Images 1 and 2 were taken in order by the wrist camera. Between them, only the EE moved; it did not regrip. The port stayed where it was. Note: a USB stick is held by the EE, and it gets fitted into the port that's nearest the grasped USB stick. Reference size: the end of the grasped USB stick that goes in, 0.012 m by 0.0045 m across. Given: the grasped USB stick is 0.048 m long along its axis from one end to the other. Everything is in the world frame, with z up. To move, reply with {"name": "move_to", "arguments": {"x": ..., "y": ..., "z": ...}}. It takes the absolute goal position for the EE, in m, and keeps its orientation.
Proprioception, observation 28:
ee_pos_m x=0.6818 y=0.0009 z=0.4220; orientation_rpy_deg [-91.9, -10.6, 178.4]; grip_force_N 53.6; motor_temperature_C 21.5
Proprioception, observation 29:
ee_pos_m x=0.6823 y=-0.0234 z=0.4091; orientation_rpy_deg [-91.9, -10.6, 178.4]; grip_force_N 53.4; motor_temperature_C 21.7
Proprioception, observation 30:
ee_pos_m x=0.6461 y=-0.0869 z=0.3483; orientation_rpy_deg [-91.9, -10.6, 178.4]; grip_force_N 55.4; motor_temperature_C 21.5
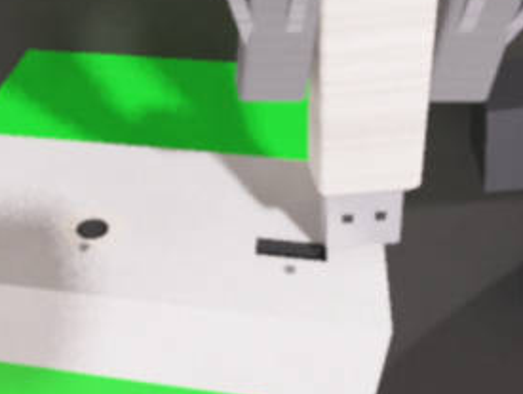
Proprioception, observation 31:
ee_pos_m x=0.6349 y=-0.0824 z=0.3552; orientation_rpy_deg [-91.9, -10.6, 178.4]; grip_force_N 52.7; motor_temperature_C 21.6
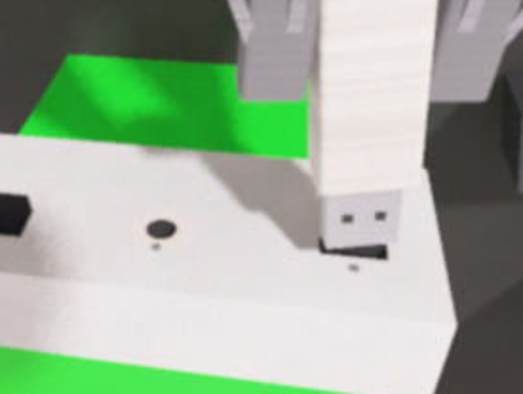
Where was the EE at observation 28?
x=0.6818 y=0.0009 z=0.4220

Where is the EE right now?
x=0.6349 y=-0.0824 z=0.3552
